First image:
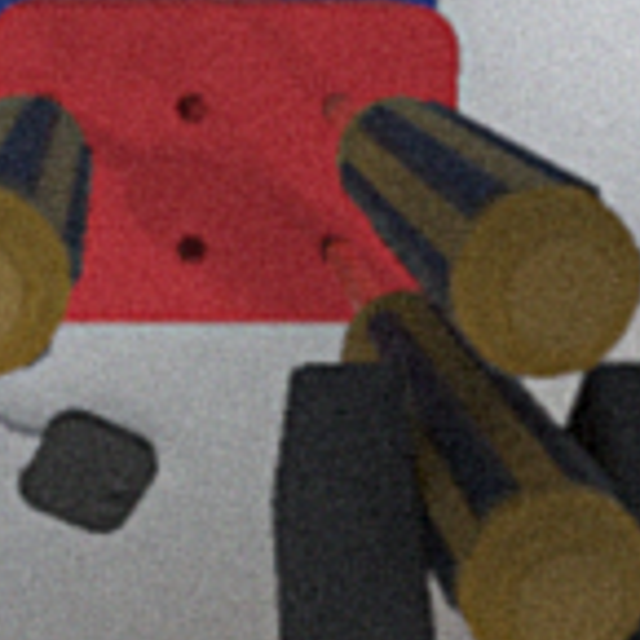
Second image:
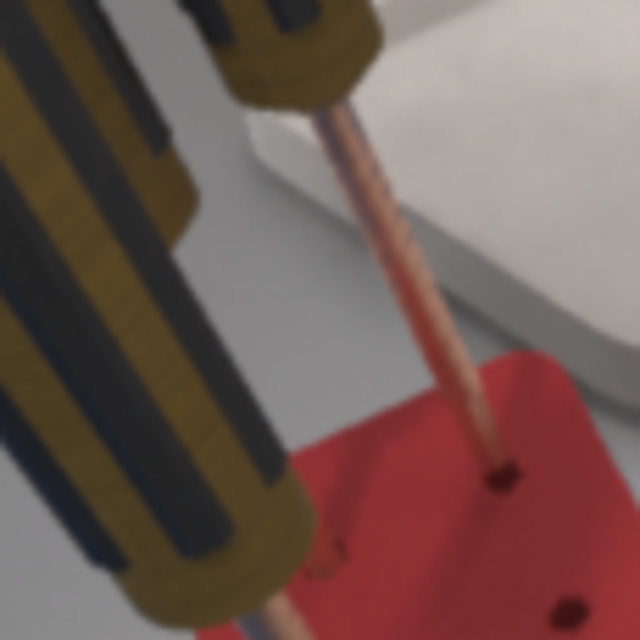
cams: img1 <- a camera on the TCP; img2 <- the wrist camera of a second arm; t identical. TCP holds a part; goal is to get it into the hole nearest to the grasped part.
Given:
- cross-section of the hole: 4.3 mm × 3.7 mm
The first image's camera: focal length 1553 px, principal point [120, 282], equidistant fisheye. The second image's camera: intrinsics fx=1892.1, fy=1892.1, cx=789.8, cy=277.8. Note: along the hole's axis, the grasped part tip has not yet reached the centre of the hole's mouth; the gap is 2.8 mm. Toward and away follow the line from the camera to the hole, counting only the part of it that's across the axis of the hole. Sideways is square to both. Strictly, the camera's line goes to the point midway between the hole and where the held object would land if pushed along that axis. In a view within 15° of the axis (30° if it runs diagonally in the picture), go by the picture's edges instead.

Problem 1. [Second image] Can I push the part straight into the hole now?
Yes. It's lined up and straight, so push it straight in.
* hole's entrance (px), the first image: [334, 249]
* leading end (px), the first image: [337, 252]
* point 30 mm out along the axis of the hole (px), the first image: [369, 300]
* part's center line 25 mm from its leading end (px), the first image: [366, 295]
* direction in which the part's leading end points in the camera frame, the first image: [0.00, -0.22, 0.98]
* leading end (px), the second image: [492, 457]
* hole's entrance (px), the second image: [502, 475]
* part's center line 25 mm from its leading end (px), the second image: [409, 281]
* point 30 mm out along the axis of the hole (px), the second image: [403, 263]
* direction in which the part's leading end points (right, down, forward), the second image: [0.19, 0.70, 0.69]
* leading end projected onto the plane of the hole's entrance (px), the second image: [501, 475]
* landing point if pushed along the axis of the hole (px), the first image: [334, 248]
